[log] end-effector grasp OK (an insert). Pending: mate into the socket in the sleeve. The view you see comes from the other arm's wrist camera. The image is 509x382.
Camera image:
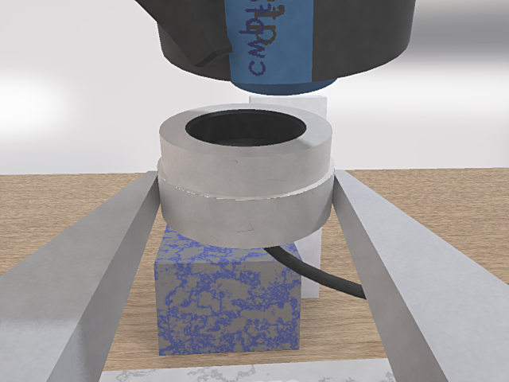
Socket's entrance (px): (246, 125)
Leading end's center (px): (283, 72)
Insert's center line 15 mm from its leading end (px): (282, 10)
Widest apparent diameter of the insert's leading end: 111 px
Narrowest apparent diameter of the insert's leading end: 43 px
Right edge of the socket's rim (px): (302, 126)
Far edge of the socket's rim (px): (247, 109)
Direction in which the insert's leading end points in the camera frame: [0.05, 0.80, 0.59]
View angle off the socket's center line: 72.3°
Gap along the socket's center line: 15.6 mm
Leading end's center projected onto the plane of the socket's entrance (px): (281, 131)
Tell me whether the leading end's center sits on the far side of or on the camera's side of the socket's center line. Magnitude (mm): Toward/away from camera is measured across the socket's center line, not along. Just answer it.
Camera's side, 5.0 mm
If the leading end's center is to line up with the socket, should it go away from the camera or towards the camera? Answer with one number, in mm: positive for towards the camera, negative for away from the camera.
-5.0
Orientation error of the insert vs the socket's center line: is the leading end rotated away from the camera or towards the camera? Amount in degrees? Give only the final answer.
Away, 10.5°
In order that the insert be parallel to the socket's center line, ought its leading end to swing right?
No
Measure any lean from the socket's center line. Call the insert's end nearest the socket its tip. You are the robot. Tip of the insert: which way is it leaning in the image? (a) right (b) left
a
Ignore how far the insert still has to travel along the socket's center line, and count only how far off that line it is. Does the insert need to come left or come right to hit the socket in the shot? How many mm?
Left, 9.8 mm
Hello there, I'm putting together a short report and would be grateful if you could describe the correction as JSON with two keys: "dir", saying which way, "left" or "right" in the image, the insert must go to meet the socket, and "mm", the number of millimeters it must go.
{"dir": "left", "mm": 9.8}
